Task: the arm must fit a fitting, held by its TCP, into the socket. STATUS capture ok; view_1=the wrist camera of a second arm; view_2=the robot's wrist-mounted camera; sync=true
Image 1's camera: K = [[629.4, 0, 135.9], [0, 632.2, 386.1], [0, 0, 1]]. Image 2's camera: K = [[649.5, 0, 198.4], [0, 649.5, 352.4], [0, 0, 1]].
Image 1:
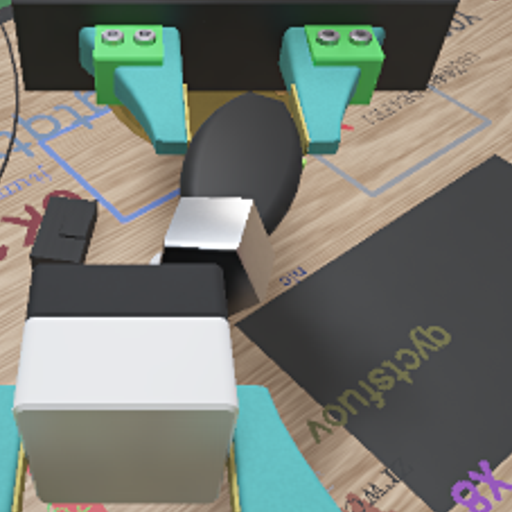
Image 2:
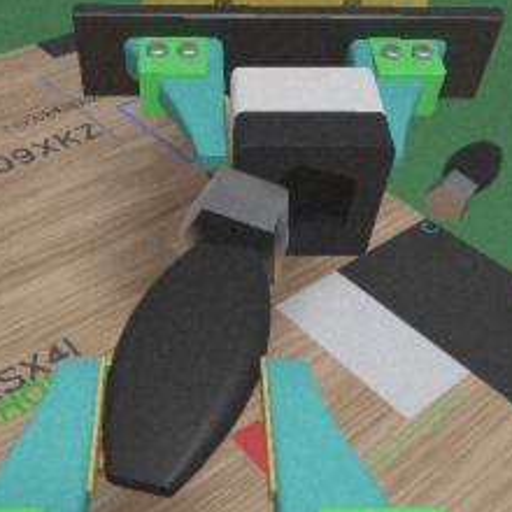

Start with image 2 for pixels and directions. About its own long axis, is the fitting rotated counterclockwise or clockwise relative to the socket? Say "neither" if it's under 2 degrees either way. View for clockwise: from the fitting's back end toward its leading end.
Counterclockwise
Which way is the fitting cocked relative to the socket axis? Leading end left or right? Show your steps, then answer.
Leading end at [244, 209]
50 mm back along its center line: [169, 404]
If it were straight, that would be at [258, 416]
The difference has a component of 85.6 px left
At about 6.08 px/mm, that's 85.6 / 6.08 = 14.1 mm
Its back end leans asin(14.1 / 50) = 16° that way, so its leading end points right
=> Right
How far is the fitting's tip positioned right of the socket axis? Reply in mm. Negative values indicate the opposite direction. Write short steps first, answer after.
Leading end at [244, 209], socket at [306, 206]
Gap along the axis ≈ 6.1 mm
Pushed straight in, it lands at [242, 190]
Its miss has a component of 61.8 px left
Scale that way ≈ 4.66 px/mm
Offset = 61.8 / 4.66 = 13.3 mm
=> -13.3
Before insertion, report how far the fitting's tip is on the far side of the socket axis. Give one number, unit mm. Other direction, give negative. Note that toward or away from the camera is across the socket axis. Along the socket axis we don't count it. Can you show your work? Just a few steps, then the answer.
Image 2: leading end at [244, 209], socket at [306, 206]
Image 1: leading end at [204, 285], socket at [128, 324]
Let g be the gap along the axis, d the offset away from image 2's camera, and s the offset to the right in image 2
s ≈ -13.3 mm
In image 2 it looks -1.7 mm out along the axis: 0.66 g + 0.75 d + 0.05 s = -1.7
In image 1 it looks 7.5 mm out along the axis: 0.75 g - 0.65 d + 0.11 s = 7.5
Solving: g = 6.1 mm, d = -6.7 mm
=> -6.7
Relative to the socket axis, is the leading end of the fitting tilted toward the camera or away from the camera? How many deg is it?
3 degrees away
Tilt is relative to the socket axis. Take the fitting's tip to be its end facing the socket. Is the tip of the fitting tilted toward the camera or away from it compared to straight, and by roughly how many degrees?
Away from the camera, 3°
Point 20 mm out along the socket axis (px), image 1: [128, 251]
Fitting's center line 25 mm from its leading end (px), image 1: [230, 203]
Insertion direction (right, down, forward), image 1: [0.00, 0.81, -0.59]
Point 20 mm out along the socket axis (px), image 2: [317, 272]
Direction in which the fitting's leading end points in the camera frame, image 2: [0.28, -0.77, 0.58]
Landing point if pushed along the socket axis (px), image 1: [206, 309]
